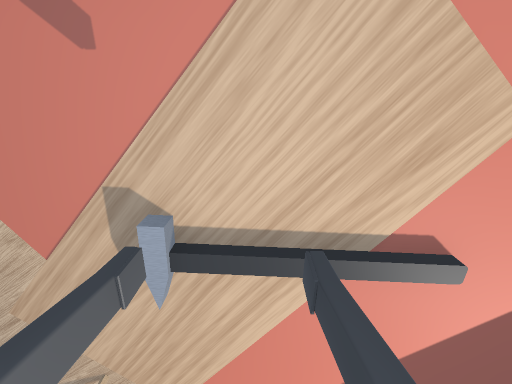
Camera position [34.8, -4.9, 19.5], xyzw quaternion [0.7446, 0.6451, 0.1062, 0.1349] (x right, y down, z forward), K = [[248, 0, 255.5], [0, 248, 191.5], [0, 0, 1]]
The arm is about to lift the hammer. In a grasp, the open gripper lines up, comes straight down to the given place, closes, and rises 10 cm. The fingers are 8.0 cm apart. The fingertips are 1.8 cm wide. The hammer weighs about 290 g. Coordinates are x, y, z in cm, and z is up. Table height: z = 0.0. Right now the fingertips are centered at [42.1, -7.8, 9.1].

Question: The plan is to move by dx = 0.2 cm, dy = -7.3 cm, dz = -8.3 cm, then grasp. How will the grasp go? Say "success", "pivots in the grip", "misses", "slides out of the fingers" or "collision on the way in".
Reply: success

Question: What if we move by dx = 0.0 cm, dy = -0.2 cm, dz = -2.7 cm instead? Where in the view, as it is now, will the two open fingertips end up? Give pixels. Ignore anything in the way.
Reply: [159, 236] and [292, 239]

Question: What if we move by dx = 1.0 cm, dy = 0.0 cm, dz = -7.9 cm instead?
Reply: [190, 214] and [288, 216]
